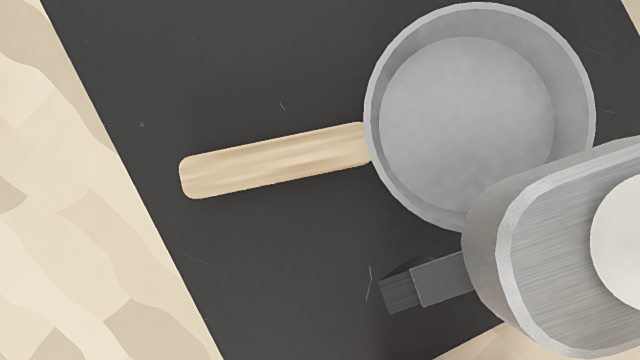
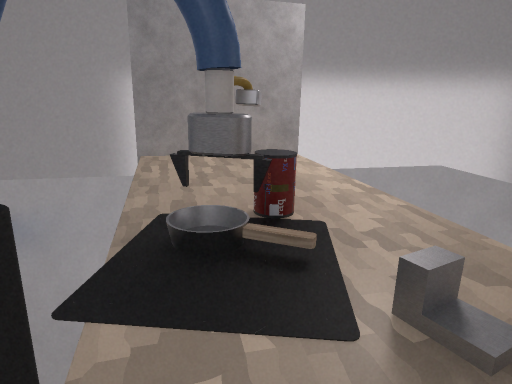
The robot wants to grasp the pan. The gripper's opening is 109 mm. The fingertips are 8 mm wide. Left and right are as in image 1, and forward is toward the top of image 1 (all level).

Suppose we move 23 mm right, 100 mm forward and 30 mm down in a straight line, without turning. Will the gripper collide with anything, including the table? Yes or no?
No
